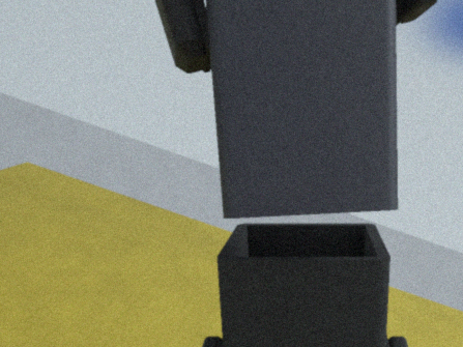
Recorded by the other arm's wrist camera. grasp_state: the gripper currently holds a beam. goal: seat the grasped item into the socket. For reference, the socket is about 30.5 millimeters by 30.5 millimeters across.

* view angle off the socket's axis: 77°
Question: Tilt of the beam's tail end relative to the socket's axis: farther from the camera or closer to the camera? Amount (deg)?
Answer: farther, 8°
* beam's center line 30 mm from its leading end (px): (296, 42)
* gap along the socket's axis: 10.1 mm
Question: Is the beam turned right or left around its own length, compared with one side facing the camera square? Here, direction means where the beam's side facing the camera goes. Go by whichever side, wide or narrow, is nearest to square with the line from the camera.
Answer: right
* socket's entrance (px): (305, 239)
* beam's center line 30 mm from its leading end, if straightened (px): (303, 38)
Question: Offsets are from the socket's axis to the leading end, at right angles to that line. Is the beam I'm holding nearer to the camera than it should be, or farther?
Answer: It's nearer than it should be.
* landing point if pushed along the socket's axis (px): (305, 261)
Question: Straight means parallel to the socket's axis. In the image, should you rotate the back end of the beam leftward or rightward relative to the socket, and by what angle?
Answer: Rightward, 2°
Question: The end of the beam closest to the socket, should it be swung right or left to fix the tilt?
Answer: It should be swung left.
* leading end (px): (304, 210)
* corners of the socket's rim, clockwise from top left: (247, 225), (365, 225), (377, 256), (229, 256)
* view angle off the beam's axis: 87°
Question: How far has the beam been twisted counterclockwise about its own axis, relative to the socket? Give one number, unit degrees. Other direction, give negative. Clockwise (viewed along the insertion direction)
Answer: +7
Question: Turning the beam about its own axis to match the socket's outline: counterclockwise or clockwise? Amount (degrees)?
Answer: clockwise, 7°
